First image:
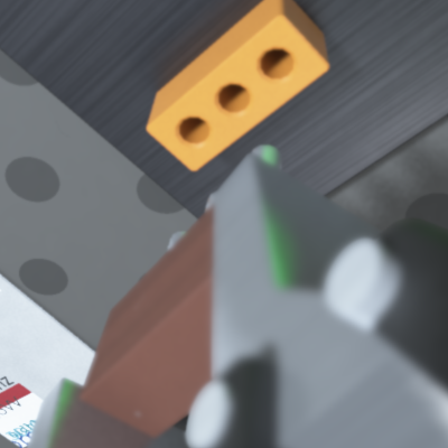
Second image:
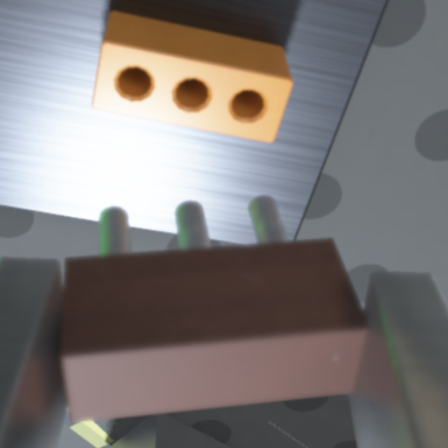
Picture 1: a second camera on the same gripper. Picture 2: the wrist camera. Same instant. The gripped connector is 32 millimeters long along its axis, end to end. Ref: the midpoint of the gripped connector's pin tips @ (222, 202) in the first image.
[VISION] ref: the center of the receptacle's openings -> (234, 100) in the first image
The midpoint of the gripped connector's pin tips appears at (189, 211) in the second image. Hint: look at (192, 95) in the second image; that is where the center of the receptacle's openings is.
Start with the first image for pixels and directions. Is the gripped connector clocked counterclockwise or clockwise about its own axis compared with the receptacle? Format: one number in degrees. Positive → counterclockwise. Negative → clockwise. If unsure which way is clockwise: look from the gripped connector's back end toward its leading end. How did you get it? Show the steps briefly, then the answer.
Across its leading end, its midline runs from (211, 195) to (233, 209)
Matched to the receptacle, that would run from (213, 194) to (231, 210)
So it's rolled about 12° counterclockwise
Answer: 12

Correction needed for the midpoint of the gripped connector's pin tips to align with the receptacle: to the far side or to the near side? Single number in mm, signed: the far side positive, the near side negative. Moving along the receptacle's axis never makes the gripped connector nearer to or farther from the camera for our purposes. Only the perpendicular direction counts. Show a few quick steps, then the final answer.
The first image: leading end at (222, 202), receptacle at (234, 100)
The second image: leading end at (189, 211), receptacle at (192, 95)
Let g be the gap along the axis, d the offset away from the first image's camera, and s the offset to the right in the first image
s ≈ -0.4 mm
In the first image it looks 16.8 mm out along the axis: 0.47 g + 0.88 d = 16.8
In the second image it looks 18.6 mm out along the axis: 0.47 g - 0.43 d - 0.77 s = 18.6
Solving: g = 37.9 mm, d = -1.1 mm
Answer: 1.1

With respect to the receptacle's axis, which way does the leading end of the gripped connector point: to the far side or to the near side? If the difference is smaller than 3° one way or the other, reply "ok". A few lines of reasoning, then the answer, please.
If it were straight, the gripped connector would be seen about 37° from end-on
It's seen about 41° from end-on
Its back end leans 41 - 37 = 4° to the far side, so its leading end points to the near side
Answer: Near side

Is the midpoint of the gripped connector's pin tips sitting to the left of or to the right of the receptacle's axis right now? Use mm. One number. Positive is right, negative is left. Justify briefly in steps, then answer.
Leading end at (222, 202), receptacle at (234, 100)
Gap along the axis ≈ 38.1 mm
Pushed straight in, it lands at (232, 94)
Its miss has a component of 1.9 px left
Scale that way ≈ 4.71 px/mm
Offset = 1.9 / 4.71 = 0.4 mm
Answer: -0.4

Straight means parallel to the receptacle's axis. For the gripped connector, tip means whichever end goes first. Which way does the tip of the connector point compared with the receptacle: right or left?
Right
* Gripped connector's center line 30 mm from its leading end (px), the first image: (188, 351)
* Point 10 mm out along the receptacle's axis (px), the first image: (231, 123)
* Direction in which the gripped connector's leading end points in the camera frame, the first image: [0.17, -0.60, 0.78]
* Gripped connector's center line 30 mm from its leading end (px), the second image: (215, 363)
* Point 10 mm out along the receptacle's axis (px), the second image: (192, 119)
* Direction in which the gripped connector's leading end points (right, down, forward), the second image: [-0.14, -0.58, 0.80]
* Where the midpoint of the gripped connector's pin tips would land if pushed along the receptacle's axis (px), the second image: (187, 99)

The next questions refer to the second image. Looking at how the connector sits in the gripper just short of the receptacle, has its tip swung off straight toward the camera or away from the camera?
Its tip has swung 2° toward the camera.

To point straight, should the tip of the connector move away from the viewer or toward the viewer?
away
